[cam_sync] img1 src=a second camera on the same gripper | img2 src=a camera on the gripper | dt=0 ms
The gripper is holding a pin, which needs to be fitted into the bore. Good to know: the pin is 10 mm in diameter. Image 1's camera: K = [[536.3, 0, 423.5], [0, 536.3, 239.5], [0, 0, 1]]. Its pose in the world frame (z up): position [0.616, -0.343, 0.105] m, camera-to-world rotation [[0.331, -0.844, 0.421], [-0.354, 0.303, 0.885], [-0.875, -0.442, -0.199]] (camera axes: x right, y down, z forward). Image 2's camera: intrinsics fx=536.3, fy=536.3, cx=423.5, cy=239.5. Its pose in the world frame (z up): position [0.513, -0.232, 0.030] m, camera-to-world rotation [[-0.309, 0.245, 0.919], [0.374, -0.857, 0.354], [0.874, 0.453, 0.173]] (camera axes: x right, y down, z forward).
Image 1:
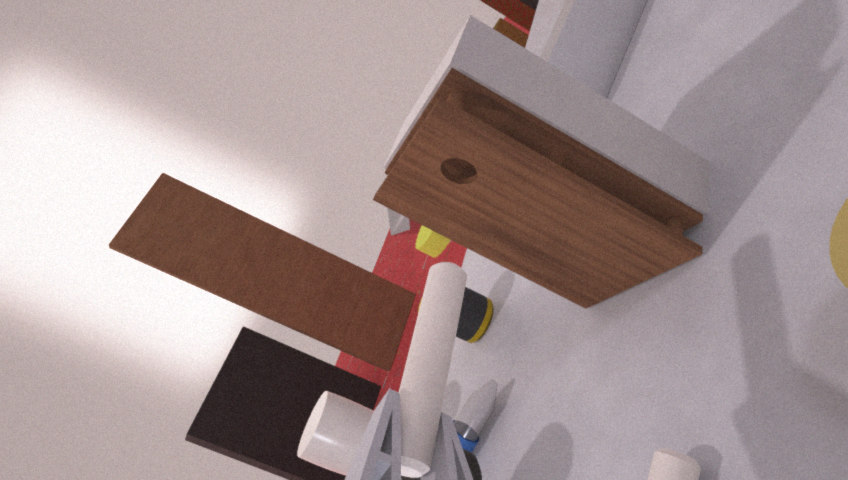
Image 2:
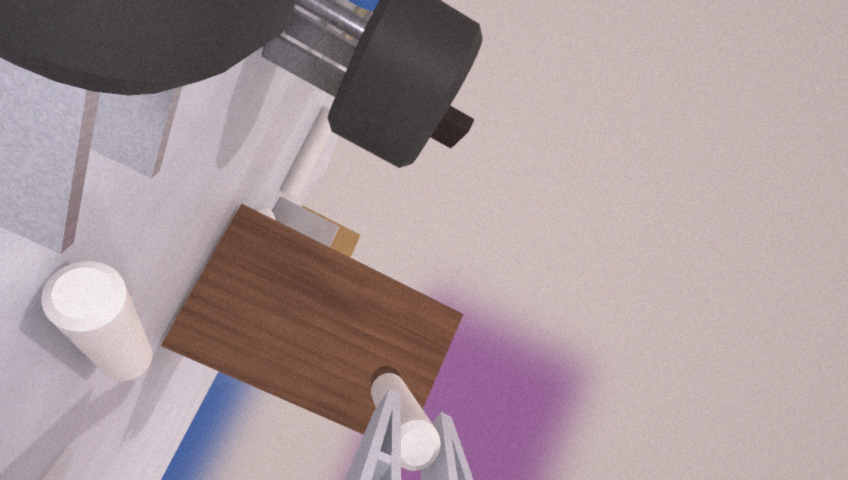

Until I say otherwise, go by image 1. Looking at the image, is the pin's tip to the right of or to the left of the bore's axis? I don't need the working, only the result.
Right
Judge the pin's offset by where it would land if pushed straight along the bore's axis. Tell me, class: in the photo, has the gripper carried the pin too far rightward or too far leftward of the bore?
It has carried it too far rightward.
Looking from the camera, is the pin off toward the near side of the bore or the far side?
Far side
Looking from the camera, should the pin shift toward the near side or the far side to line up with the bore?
Near side
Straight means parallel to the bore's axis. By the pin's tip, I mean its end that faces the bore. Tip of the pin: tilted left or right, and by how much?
Left by 4°
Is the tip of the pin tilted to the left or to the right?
The tip is tilted to the left.
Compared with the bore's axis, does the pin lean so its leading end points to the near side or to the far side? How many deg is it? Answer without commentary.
6° to the far side
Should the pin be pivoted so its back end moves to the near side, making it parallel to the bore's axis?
No
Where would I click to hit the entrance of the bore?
(458, 171)
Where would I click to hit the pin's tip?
(448, 270)
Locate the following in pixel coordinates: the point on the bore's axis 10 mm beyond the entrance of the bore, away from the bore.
(449, 197)
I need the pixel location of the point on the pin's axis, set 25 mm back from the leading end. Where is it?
(429, 355)
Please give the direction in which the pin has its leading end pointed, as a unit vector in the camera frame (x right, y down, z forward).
[0.21, -0.76, 0.61]
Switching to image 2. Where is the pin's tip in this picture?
(387, 389)
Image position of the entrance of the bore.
(385, 381)
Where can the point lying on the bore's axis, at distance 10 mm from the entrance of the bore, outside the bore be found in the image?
(391, 385)
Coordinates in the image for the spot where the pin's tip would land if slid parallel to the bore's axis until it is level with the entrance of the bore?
(369, 377)
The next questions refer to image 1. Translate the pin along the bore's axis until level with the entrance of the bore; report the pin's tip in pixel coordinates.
(477, 179)
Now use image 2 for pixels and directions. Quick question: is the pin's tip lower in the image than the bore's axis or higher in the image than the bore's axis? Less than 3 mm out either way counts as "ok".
ok
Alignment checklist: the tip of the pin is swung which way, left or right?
right
